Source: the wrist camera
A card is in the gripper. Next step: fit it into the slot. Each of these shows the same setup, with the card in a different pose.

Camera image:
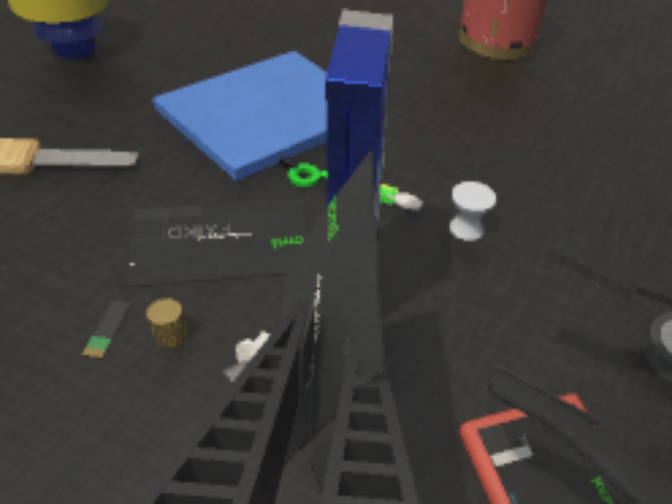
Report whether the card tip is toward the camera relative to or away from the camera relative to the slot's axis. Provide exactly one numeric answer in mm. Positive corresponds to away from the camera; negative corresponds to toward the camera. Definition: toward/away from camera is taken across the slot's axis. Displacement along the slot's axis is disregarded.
-1

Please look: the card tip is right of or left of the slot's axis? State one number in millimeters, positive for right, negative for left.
-5

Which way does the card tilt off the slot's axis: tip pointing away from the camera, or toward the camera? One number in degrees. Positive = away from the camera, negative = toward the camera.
4

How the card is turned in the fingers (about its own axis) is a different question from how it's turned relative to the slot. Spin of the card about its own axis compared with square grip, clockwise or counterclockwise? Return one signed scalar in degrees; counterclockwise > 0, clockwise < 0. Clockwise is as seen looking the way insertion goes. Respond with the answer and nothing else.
-30
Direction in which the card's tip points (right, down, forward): [-0.07, -0.73, 0.68]

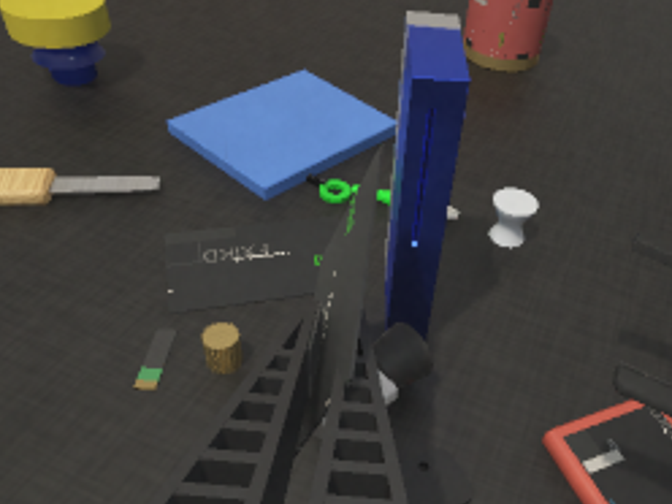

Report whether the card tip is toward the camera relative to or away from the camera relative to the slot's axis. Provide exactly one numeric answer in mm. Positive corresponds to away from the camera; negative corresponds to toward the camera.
1

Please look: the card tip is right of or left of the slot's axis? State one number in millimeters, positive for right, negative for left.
-24

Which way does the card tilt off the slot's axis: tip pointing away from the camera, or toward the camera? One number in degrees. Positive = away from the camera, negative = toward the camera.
-2

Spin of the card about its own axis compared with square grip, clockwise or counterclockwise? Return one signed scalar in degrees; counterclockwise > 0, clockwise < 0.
-20
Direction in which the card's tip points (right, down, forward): [0.05, -0.76, 0.65]

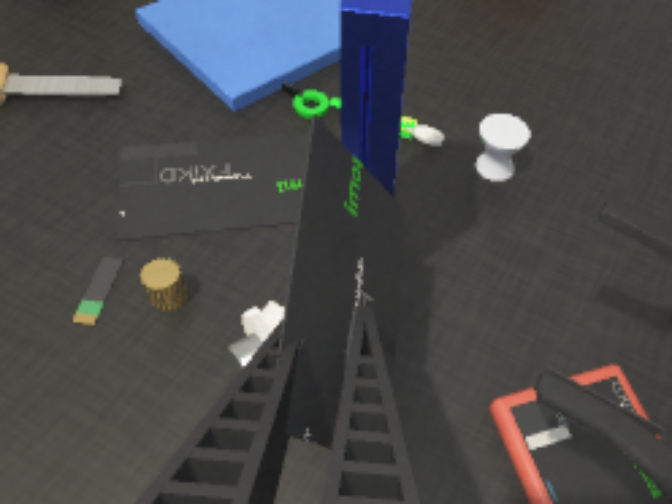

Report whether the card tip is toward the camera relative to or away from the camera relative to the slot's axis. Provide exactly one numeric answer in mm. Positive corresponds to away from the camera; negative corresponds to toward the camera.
9

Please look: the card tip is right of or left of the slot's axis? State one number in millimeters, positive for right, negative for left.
2

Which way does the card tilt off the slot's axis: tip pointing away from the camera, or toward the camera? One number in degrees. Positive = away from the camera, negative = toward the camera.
-11

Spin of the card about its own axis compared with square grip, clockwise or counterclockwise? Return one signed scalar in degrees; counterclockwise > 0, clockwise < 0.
31
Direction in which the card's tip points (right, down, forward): [0.06, -0.93, 0.37]

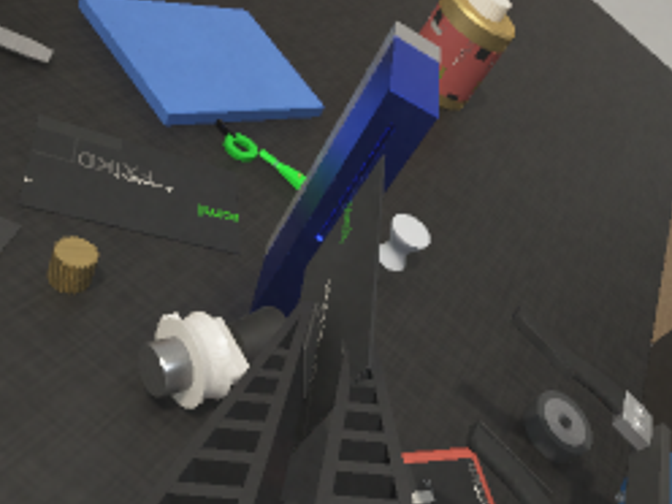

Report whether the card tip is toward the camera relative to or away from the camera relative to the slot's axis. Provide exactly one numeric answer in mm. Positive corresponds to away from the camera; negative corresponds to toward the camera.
4

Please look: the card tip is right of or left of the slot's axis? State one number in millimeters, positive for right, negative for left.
-2

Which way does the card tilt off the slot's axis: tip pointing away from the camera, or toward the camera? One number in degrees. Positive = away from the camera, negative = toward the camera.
3

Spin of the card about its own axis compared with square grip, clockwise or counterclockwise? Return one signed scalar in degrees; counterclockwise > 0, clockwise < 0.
-27
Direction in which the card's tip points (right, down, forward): [0.00, -0.70, 0.71]

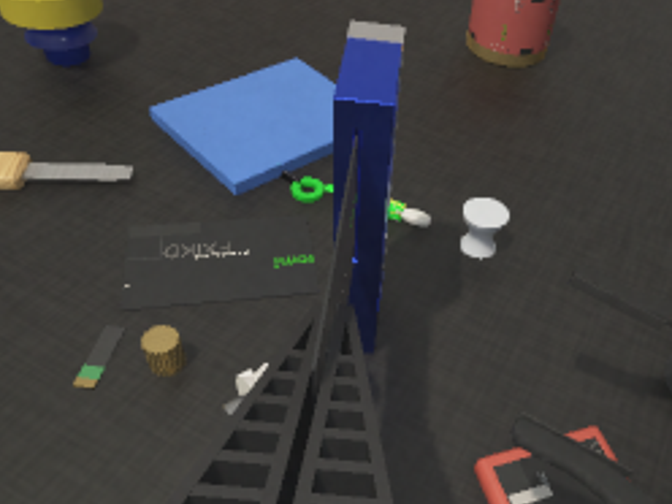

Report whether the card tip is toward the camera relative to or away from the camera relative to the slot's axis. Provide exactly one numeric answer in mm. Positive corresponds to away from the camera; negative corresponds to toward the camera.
0

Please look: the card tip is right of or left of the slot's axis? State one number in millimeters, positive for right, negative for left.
0

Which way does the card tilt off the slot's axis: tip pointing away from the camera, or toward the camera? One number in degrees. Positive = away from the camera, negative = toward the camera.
0

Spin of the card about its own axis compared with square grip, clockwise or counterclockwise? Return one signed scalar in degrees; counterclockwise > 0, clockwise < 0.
0
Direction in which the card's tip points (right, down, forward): [0.05, -0.76, 0.65]

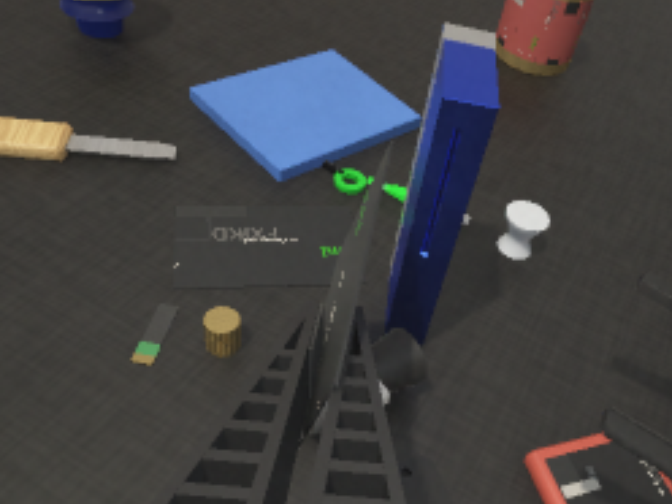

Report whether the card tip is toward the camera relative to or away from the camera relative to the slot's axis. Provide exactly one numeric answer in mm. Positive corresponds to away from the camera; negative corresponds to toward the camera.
-4

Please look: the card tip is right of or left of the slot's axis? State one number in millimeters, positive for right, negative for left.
-25

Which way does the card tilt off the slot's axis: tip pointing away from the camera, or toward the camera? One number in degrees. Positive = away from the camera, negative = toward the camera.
-2

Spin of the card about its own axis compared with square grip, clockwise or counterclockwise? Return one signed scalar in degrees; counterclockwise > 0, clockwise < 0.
-17
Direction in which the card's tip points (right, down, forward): [0.12, -0.77, 0.62]

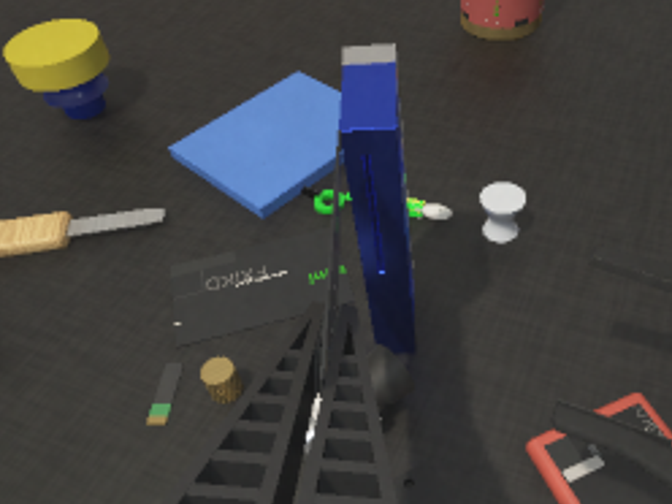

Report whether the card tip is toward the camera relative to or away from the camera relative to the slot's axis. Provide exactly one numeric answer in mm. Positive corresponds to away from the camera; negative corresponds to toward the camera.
-13

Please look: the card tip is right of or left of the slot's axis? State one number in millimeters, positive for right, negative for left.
-12

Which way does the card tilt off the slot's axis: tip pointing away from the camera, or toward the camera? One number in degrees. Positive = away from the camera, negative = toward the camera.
0

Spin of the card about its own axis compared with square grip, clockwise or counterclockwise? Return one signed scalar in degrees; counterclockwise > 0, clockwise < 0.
0
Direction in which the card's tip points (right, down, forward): [-0.03, -0.78, 0.62]

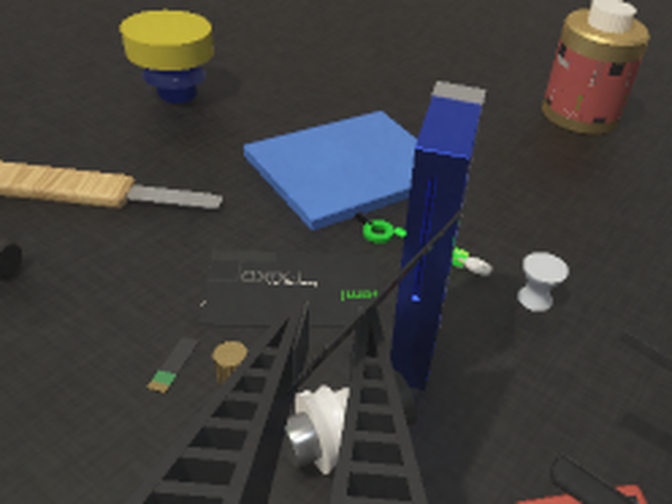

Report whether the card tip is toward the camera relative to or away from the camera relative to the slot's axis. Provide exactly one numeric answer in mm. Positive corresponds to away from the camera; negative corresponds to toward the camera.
-7

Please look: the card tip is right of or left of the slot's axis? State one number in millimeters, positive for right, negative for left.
2

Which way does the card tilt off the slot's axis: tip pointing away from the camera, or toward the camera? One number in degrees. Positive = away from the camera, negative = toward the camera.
7

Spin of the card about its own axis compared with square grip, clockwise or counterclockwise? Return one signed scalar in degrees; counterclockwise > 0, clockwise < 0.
-29
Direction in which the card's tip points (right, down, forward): [0.43, -0.50, 0.75]
